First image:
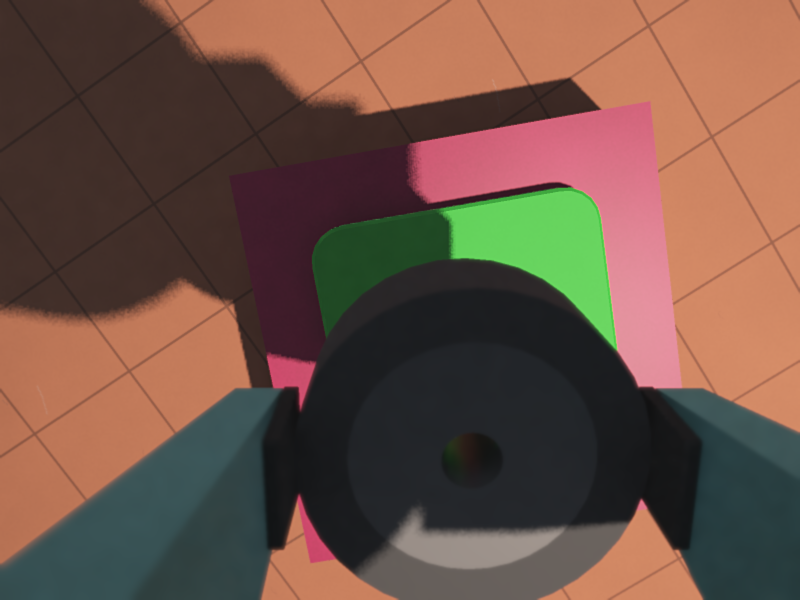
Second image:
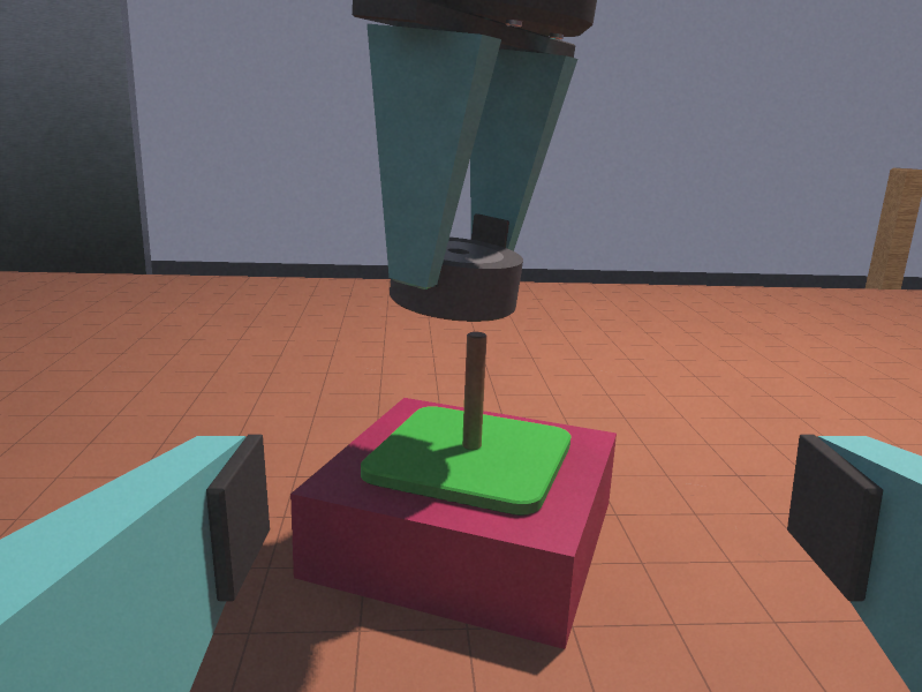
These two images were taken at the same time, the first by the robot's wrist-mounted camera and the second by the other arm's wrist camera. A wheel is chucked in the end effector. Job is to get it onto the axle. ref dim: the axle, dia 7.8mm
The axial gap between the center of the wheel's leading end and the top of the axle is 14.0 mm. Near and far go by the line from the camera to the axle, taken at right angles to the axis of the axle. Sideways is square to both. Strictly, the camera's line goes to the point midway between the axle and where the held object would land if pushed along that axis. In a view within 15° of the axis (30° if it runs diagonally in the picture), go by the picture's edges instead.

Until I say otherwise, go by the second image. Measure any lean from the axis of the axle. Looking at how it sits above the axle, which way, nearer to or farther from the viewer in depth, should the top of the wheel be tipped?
Away from the viewer

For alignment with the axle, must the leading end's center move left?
no

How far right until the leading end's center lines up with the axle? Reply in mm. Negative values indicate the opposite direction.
10

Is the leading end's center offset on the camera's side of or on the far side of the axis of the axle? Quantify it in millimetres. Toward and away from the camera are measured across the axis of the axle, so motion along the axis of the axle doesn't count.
camera's side, 5 mm

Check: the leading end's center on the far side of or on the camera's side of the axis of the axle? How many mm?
camera's side, 5 mm

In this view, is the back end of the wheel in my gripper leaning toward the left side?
No
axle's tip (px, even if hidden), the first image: [504, 411]
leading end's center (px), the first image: [460, 403]
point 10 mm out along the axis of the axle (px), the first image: [513, 431]
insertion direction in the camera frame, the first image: [0.00, -0.17, 0.99]
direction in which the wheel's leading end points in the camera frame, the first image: [0.00, -0.26, 0.97]
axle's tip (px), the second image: [476, 334]
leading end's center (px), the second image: [452, 301]
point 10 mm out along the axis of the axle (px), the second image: [478, 309]
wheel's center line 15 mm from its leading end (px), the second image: [457, 262]
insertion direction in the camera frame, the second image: [-0.04, 0.95, 0.30]
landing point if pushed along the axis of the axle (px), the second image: [451, 337]
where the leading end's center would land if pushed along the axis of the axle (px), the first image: [453, 378]

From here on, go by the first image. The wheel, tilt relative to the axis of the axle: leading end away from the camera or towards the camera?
towards
